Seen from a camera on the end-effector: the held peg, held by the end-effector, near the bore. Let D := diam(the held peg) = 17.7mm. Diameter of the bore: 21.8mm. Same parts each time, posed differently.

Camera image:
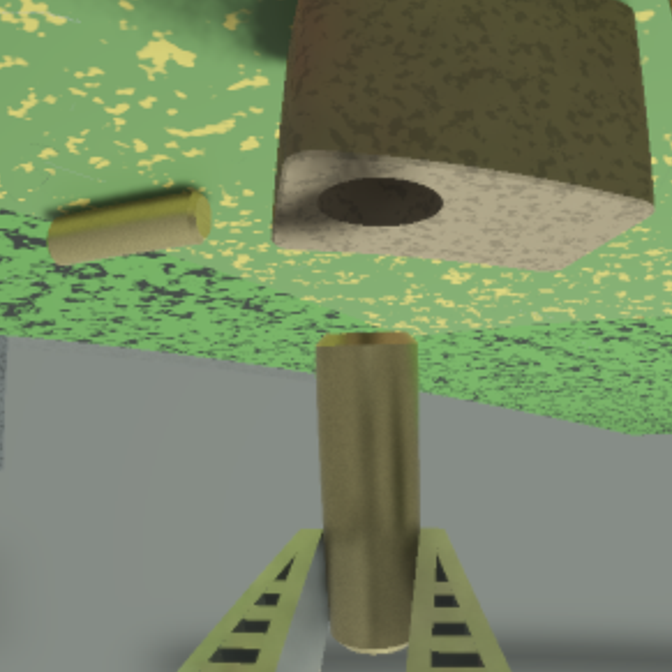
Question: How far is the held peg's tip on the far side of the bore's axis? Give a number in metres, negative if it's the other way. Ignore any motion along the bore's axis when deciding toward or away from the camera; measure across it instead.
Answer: 0.0030
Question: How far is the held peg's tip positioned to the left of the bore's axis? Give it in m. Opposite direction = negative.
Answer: 0.0018
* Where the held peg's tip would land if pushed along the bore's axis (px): [369, 210]

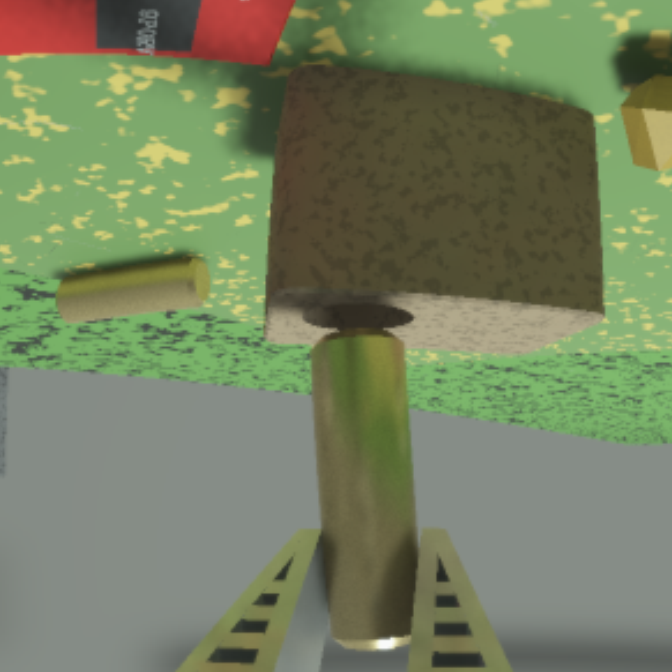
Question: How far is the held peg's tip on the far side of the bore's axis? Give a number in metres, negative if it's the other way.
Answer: -0.0051
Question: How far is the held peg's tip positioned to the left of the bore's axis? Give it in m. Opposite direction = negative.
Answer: 0.0002
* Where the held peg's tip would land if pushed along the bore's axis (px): [357, 311]

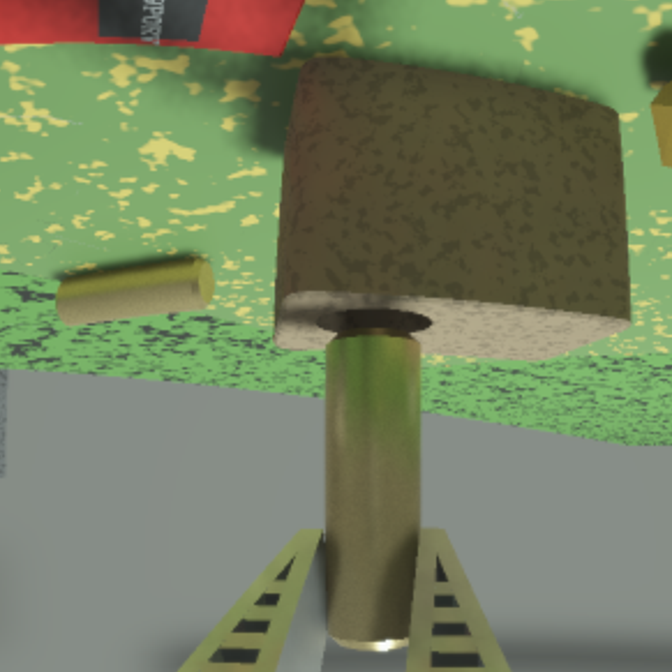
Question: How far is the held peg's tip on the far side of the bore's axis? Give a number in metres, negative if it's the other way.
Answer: 0.0000
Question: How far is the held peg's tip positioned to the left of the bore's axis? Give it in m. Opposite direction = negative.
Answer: 0.0000
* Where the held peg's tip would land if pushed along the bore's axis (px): [374, 323]

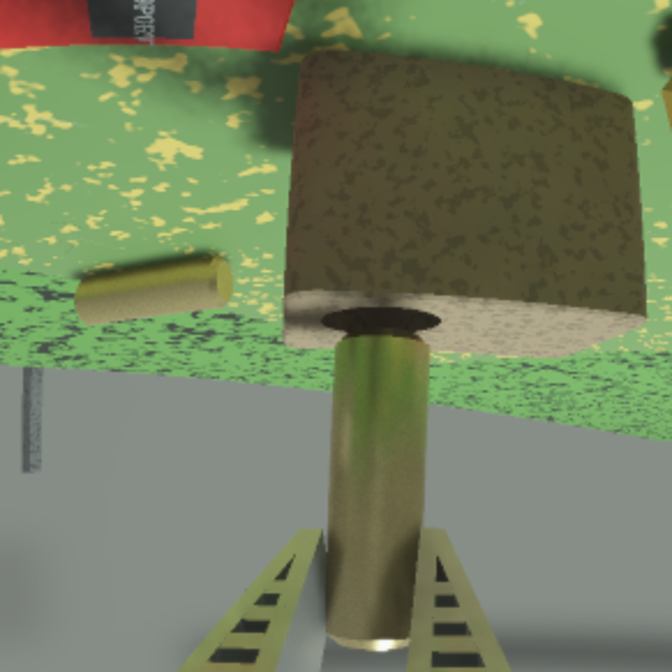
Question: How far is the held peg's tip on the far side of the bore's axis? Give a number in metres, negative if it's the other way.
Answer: 0.0037
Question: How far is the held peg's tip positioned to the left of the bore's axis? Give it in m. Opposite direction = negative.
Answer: -0.0006
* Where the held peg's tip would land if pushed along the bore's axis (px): [383, 326]

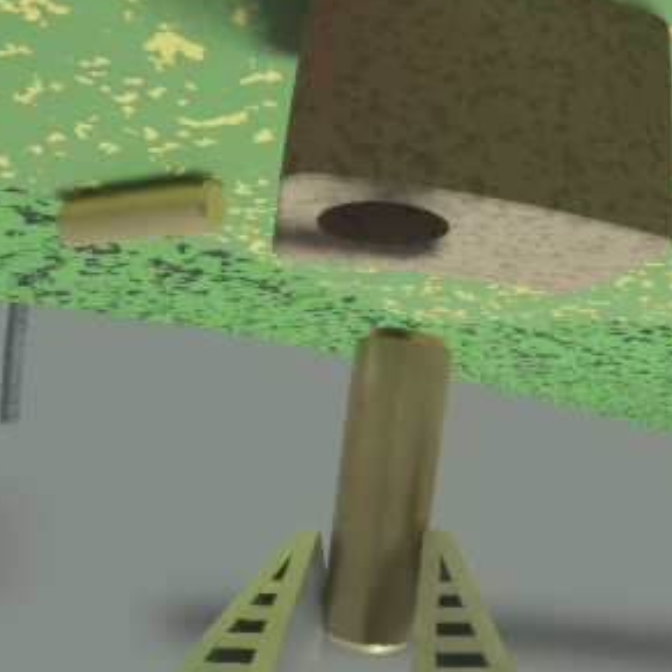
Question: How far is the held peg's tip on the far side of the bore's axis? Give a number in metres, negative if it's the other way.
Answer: 0.0127
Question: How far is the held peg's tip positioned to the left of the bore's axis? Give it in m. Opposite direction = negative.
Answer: -0.0055
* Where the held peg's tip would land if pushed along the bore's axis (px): [413, 249]

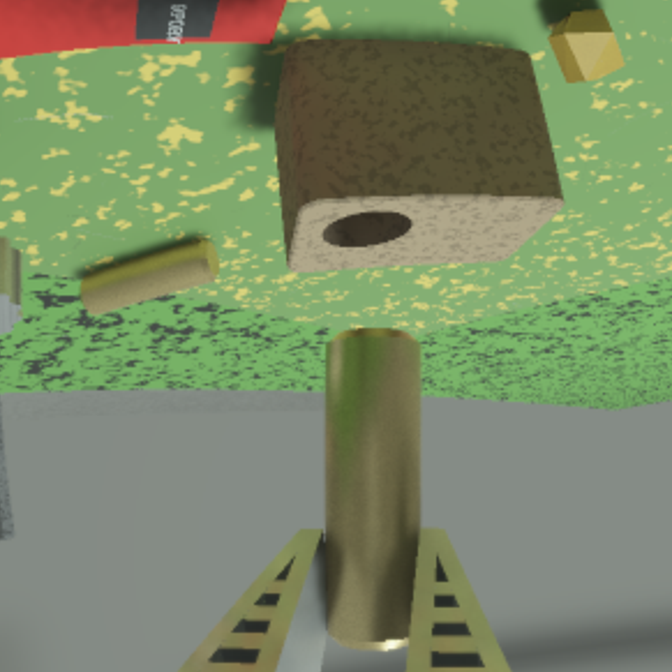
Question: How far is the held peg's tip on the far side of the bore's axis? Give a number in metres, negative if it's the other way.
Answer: -0.0319
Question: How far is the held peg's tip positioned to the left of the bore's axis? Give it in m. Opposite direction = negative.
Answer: 0.0016
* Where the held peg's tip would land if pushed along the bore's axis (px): [351, 170]
